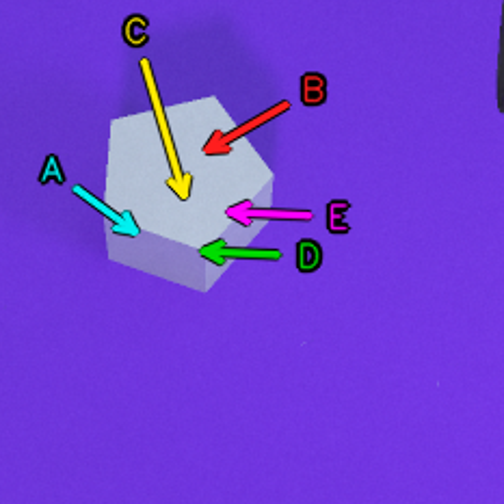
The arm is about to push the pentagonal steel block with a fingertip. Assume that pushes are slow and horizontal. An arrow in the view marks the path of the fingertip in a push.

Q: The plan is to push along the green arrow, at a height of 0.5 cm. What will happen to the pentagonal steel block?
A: It slides, and turns clockwise by about 25° (seen from above).
